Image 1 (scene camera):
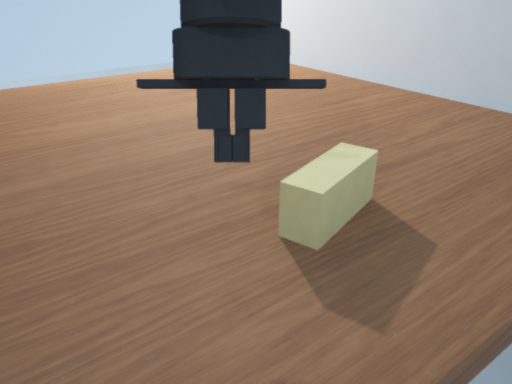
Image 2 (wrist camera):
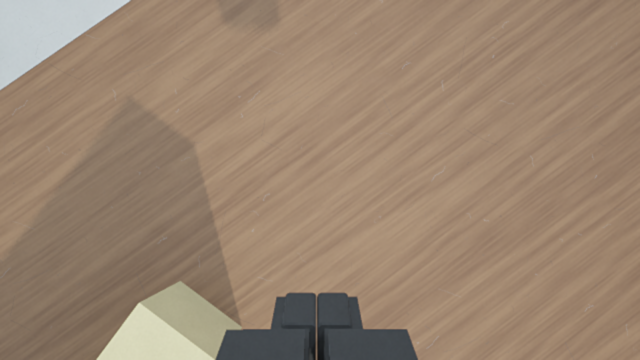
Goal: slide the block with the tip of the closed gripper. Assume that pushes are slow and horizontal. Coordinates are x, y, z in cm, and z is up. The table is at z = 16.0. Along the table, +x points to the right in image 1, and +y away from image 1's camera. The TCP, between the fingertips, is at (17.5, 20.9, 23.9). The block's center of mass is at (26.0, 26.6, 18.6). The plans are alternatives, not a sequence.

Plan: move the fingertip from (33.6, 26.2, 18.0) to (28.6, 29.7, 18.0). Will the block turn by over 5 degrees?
Yes.

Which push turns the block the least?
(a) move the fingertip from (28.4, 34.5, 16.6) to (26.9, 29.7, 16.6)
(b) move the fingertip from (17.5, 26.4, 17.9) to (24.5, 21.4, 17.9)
(a)

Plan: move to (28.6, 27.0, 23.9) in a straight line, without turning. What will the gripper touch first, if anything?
Nothing
